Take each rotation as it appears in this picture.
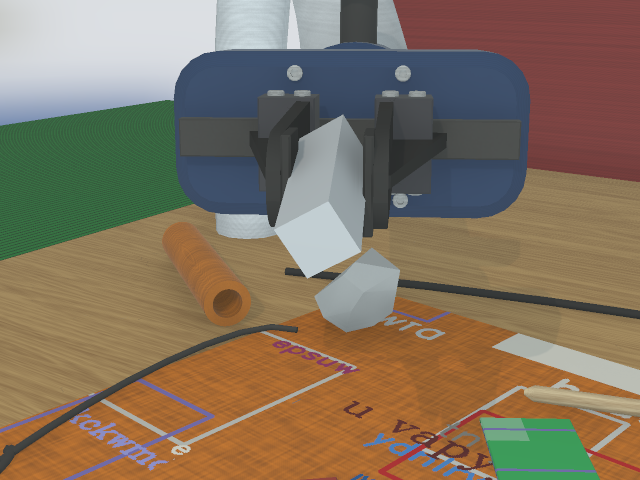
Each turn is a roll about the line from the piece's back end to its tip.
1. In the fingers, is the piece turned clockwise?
no
